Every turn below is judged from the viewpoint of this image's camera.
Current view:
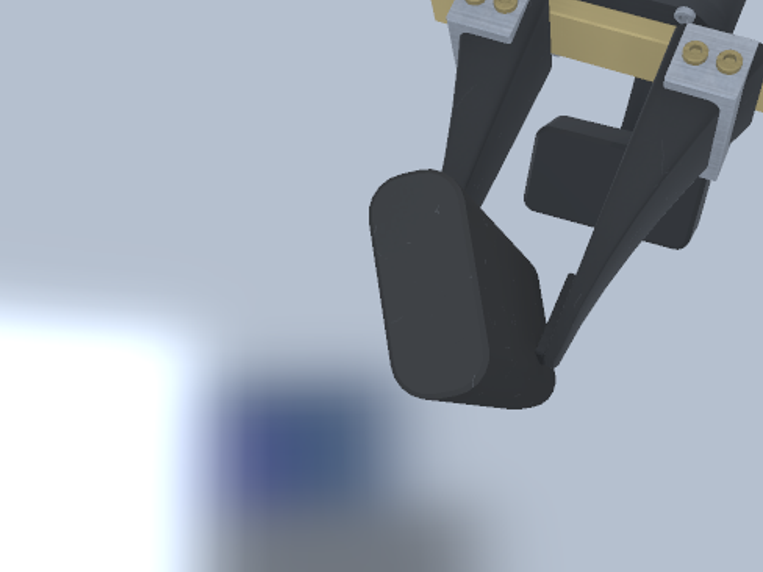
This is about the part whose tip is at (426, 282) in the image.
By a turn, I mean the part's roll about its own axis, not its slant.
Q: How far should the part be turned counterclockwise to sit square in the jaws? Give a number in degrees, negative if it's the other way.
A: -30
